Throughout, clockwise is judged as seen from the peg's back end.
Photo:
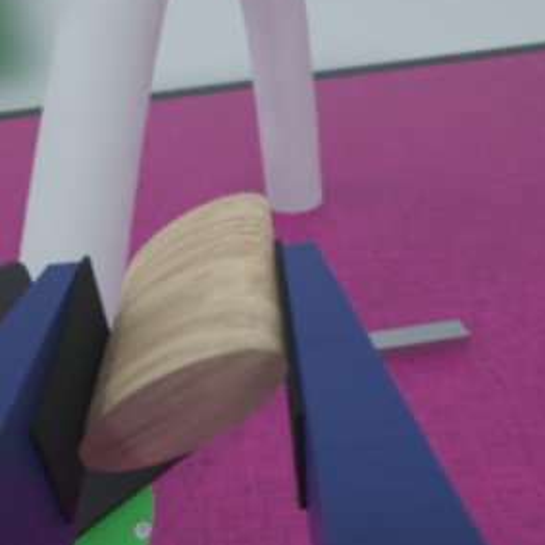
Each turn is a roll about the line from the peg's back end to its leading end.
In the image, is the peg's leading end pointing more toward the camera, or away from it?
Away
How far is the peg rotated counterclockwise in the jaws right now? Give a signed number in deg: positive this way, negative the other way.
30
